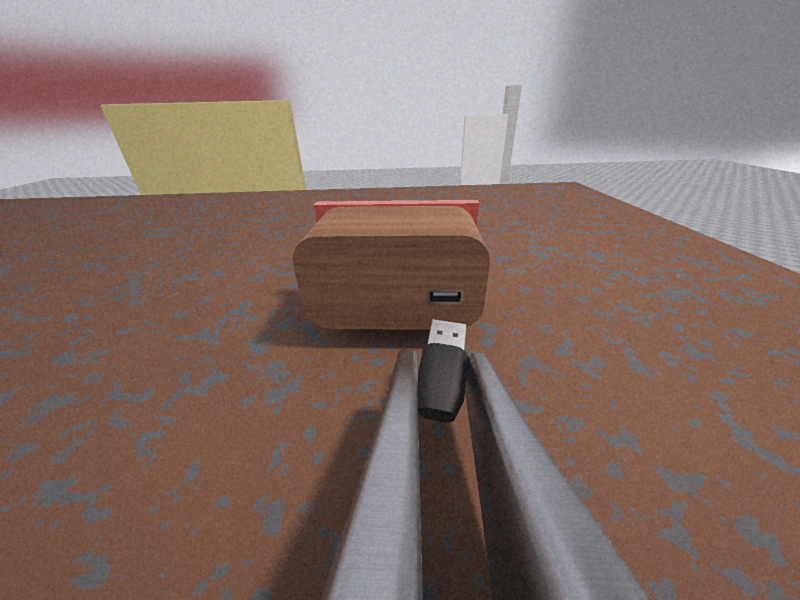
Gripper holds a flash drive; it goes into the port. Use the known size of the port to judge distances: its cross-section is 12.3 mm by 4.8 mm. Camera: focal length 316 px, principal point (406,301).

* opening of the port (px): (445,297)
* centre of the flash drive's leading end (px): (448,325)
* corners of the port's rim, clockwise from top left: (430,291), (461,291), (460,302), (429,302)
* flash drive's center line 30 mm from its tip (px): (438,402)
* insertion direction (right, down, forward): [0.03, -0.53, 0.85]
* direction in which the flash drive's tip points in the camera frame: [0.19, -0.69, 0.70]
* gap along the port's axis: 17.5 mm
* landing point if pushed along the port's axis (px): (445,299)
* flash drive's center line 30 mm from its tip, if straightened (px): (457,390)
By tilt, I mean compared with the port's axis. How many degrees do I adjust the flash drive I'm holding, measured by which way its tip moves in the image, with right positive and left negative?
-11°
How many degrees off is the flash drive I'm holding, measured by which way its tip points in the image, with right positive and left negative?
11°
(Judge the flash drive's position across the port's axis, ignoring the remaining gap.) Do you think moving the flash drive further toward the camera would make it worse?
No
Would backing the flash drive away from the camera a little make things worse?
Yes
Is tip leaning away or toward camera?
toward
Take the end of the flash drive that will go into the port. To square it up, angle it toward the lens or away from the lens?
Away from the lens
